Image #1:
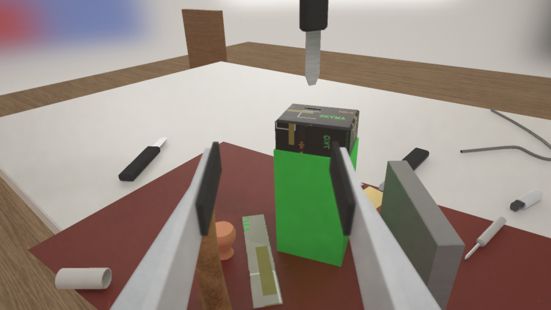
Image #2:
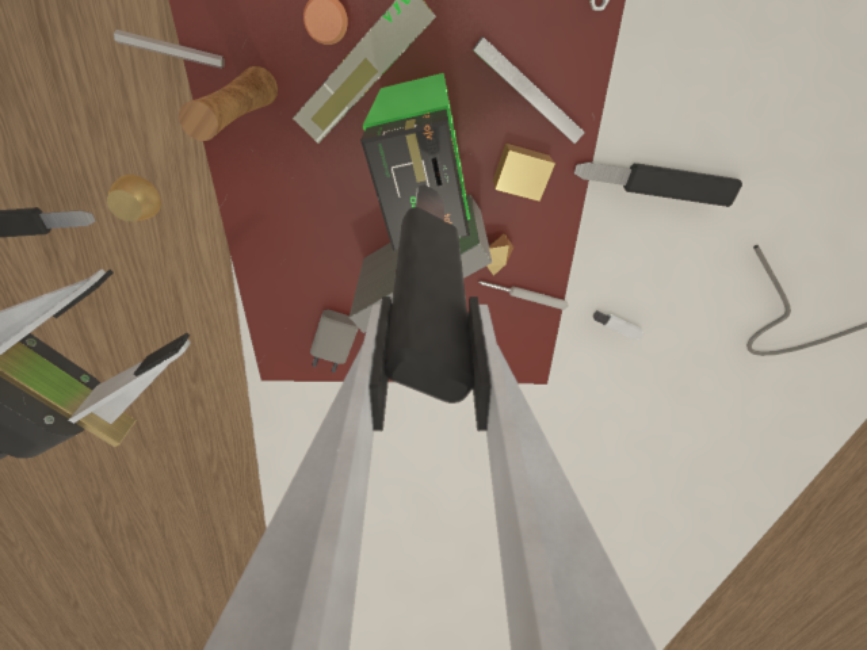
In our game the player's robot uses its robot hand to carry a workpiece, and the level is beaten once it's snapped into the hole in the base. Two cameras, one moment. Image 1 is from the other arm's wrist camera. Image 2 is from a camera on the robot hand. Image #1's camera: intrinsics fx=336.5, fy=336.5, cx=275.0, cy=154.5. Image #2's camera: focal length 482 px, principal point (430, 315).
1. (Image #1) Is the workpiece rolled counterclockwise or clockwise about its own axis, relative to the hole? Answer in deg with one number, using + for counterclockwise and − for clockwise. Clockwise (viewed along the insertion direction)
49
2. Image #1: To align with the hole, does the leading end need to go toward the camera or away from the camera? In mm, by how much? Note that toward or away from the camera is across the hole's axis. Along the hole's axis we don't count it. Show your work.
Image #1: leading end at (312, 85), hole at (312, 108)
Image #2: leading end at (430, 188), hole at (436, 172)
Let g be the gap along the axis, d the offset away from image #1's camera, and s the offset to the right in image #1
s ≈ -0.9 mm
In image #1 it looks 18.6 mm out along the axis: 0.94 g + 0.34 d = 18.6
In image #2 it looks -3.2 mm across the axis (right is positive): 0.91 d + 0.42 s = -3.2
Solving: g = 20.9 mm, d = -3.1 mm
Answer: Away, 3.1 mm
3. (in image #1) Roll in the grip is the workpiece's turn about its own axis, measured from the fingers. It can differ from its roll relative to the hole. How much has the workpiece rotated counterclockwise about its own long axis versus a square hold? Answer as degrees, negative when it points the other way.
-29
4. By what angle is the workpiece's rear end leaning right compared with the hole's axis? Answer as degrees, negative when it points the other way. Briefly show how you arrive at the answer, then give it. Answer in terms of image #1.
Leading end at (312, 85)
50 mm back along its center line: (313, 17)
If it were straight, that would be at (313, 17)
The difference has a component of 0.0 px right
At about 1.39 px/mm, that's 0.0 / 1.39 = 0.0 mm
Its rear end leans asin(0.0 / 50) = 0° that way
Answer: 0
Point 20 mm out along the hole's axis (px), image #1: (313, 85)
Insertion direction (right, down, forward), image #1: [0.03, 0.88, 0.47]
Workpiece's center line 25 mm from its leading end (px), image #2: (430, 209)
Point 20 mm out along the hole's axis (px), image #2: (437, 186)
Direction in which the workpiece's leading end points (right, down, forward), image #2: [0.00, -0.56, 0.83]
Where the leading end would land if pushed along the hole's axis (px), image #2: (430, 173)
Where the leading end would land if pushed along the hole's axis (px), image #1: (311, 110)
